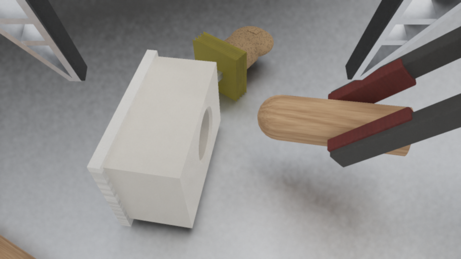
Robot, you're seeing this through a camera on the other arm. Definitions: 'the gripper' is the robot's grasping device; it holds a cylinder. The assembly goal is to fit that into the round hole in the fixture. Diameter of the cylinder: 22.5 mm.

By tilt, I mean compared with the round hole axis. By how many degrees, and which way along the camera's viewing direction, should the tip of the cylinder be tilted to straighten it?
6° toward the camera

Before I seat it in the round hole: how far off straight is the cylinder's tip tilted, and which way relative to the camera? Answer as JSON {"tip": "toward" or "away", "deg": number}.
{"tip": "away", "deg": 6}

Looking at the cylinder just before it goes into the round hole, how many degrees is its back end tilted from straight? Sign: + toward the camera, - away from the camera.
+6°

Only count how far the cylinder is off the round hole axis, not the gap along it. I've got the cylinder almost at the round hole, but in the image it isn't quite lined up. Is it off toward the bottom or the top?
top

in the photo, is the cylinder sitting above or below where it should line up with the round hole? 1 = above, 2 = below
1
